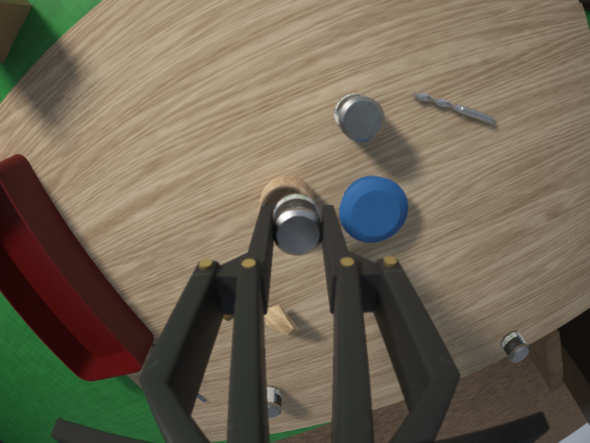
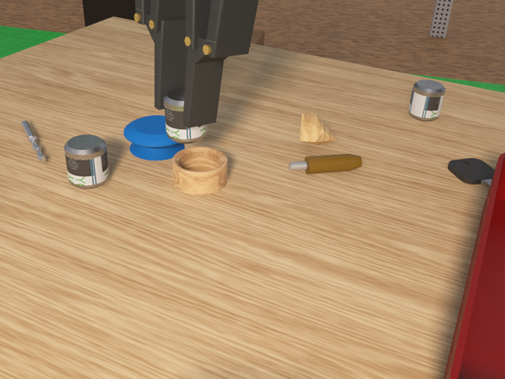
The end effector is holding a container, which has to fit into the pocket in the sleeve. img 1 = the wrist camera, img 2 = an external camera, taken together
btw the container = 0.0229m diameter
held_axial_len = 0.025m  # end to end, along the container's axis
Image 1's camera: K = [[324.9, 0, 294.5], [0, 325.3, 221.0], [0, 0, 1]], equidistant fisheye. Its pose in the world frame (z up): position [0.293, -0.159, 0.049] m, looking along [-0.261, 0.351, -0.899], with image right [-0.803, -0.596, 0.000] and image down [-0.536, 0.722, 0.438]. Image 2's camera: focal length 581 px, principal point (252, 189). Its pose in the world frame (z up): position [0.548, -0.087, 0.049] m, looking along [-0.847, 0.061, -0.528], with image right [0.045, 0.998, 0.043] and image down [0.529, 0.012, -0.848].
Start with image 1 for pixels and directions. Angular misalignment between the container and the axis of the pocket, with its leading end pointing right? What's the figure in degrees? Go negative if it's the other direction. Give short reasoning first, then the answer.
Leading end at (296, 213)
20 mm back along its center line: (297, 230)
If it were straight, that would be at (296, 231)
The difference has a component of 1.3 px right
At about 2.21 px/mm, that's 1.3 / 2.21 = 0.6 mm
Its rear end leans asin(0.6 / 20) = 2° that way, so its leading end points left
Answer: -2
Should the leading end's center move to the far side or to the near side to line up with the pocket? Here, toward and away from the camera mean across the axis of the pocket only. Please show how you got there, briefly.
Image 1: leading end at (296, 213), pocket at (287, 211)
Image 2: leading end at (187, 136), pocket at (200, 159)
Let g be the gap along the axis, d the offset away from image 1's camera, and s the offset to the right in image 1
s ≈ 4.9 mm
In image 1 it looks 0.8 mm out along the axis: 0.41 g + 0.91 d - 0.03 s = 0.8
In image 2 it looks 13.1 mm out along the axis: 0.87 g + 0.27 d + 0.41 s = 13.1
Solving: g = 14.4 mm, d = -5.5 mm
Answer: far side
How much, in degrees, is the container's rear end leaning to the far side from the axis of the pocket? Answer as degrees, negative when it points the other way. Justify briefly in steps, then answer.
If it were straight, the container would be seen about 24° from end-on
It's seen about 23° from end-on
Its rear end leans 24 - 23 = 1° to the near side, so its leading end points to the far side
Answer: -1
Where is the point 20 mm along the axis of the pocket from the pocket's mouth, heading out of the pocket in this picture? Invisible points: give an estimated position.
(286, 227)
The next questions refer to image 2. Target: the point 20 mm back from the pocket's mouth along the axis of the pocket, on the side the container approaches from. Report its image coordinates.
(199, 127)
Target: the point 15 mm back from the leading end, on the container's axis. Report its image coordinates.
(185, 111)
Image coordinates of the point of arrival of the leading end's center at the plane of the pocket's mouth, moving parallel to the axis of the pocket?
(187, 158)
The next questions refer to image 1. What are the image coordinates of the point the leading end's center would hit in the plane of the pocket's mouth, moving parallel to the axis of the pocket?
(296, 202)
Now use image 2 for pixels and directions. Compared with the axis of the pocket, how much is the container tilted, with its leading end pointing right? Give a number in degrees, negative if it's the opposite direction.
+2
